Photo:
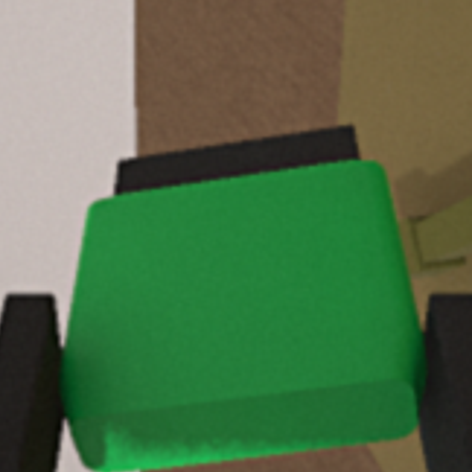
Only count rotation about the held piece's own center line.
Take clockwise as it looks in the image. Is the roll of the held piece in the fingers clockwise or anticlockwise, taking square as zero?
Anticlockwise
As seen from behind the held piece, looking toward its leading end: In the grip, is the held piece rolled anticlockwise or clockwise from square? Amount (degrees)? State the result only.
11° anticlockwise
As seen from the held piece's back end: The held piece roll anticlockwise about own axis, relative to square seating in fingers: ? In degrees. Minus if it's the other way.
11
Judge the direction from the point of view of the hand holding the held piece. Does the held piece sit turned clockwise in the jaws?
No
